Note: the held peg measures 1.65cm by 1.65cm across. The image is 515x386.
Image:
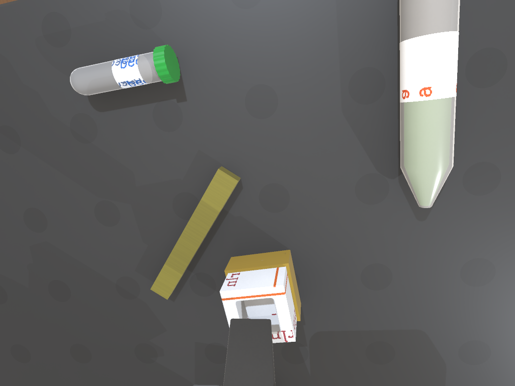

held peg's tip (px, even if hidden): [250, 333]
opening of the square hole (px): [257, 317]
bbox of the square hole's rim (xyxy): [234, 298, 280, 335]
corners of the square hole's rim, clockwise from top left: [234, 302], [272, 298], [280, 332], [243, 335]
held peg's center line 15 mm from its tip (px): [249, 363]
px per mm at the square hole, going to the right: 2.3
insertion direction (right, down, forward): [0.15, -0.27, 0.95]
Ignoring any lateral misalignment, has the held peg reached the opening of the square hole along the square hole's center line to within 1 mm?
no
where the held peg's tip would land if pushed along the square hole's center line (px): [254, 318]
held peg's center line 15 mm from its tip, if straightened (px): [243, 361]
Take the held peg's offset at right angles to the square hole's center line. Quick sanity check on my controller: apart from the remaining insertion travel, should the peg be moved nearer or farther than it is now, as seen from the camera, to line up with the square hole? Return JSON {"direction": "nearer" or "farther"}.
{"direction": "nearer"}
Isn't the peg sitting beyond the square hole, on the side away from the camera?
Yes
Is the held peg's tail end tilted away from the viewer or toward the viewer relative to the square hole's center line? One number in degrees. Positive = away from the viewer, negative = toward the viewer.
0
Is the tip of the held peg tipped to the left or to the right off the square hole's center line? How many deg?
9° left
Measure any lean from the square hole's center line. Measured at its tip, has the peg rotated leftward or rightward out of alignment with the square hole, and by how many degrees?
Leftward, 9°
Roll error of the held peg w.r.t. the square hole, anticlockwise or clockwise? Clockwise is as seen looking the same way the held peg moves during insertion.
clockwise
